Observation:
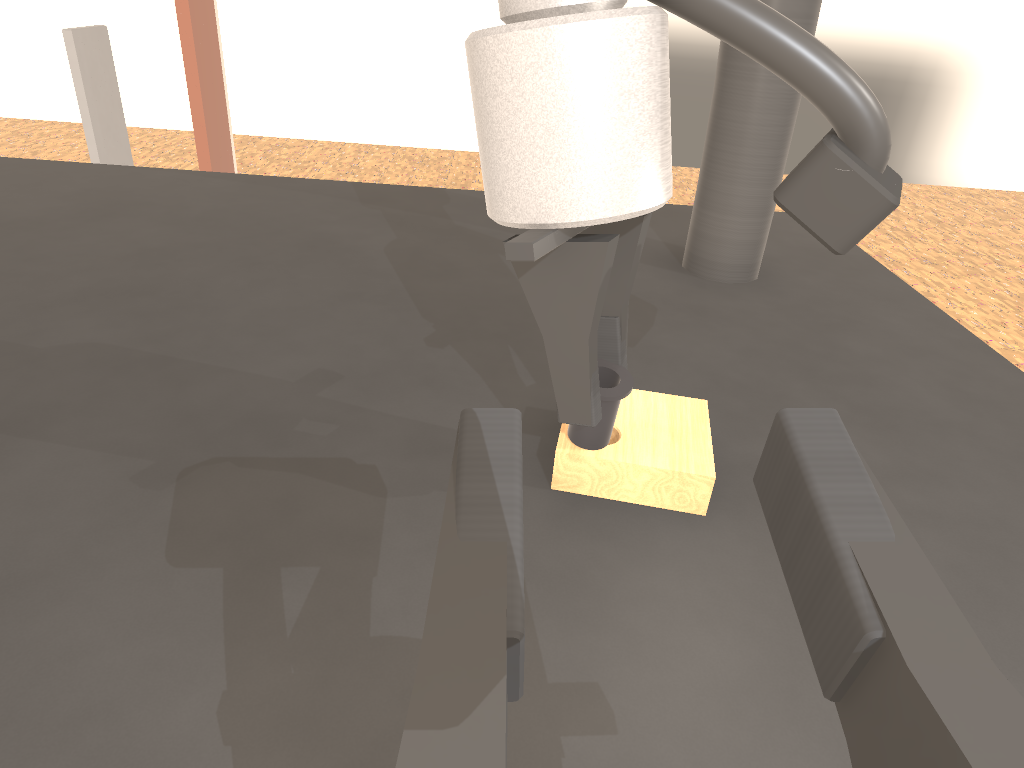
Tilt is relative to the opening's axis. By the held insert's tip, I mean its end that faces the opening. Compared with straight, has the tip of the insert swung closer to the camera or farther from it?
farther
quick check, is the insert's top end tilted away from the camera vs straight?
no
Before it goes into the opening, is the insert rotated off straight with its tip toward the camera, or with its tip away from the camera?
It's rotated with its tip away from the camera.
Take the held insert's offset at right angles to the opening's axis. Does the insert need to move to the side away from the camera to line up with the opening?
Yes
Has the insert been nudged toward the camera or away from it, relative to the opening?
Toward it
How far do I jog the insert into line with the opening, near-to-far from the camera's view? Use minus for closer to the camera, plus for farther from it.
+6.0 mm
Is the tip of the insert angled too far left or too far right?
Too far left
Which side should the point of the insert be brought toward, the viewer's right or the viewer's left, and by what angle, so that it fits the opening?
The viewer's right, 4°
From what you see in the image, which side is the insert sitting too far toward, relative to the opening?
The left
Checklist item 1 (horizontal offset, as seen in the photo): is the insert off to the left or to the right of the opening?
Left
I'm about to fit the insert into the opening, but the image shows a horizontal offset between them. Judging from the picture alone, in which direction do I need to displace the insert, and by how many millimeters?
Right, 3.6 mm.
